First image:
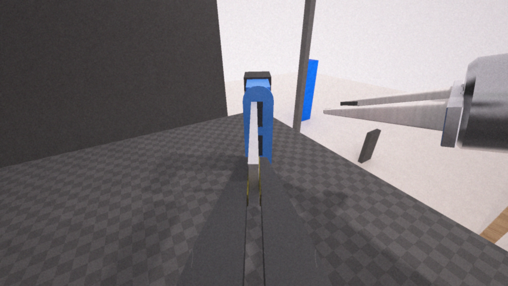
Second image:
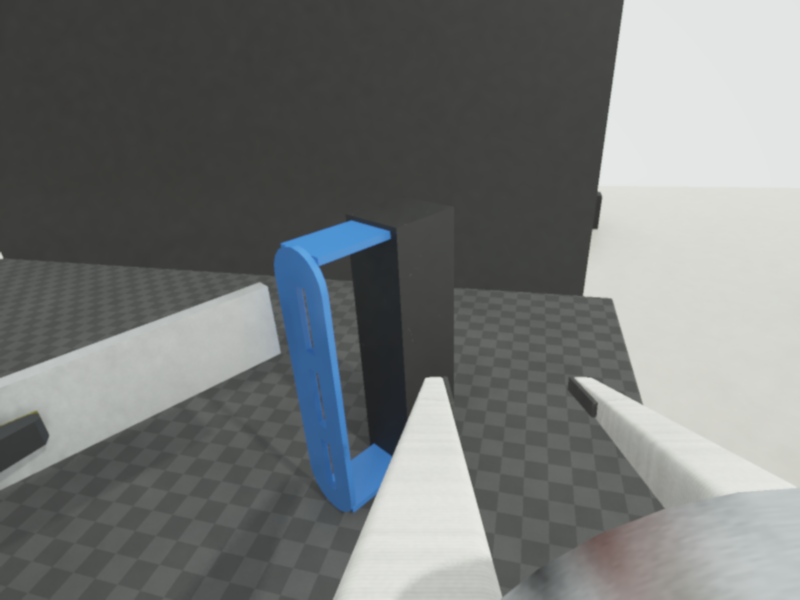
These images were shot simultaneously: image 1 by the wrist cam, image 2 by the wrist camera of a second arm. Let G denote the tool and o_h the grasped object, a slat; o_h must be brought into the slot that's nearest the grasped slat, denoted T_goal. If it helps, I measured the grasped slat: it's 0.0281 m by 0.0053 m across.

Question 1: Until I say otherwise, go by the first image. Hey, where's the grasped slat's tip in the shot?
[254, 116]
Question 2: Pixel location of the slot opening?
[259, 115]
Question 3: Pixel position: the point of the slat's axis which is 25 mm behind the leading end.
[254, 127]
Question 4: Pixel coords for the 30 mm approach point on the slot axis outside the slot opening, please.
[260, 128]
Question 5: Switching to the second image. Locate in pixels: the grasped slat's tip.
[270, 318]
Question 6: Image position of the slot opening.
[305, 321]
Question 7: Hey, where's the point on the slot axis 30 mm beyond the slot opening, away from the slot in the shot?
[232, 354]
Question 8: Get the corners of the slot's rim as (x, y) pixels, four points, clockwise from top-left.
[295, 285], [304, 289], [315, 356], [306, 350]
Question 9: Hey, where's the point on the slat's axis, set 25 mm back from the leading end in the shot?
[206, 346]
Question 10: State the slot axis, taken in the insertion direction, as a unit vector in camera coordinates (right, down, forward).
[0.71, -0.35, 0.61]
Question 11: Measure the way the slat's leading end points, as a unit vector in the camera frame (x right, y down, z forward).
[0.71, -0.35, 0.61]
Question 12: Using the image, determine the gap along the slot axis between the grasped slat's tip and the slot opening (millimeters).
10.8
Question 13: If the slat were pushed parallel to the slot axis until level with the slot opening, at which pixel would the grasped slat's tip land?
[295, 307]
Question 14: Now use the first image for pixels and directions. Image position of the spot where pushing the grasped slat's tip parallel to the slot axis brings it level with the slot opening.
[254, 111]
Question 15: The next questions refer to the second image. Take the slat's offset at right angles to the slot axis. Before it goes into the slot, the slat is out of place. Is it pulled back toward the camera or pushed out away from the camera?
Pushed out
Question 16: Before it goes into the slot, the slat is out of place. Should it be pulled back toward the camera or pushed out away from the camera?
Pulled back
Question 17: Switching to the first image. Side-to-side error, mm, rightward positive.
-5.5 mm
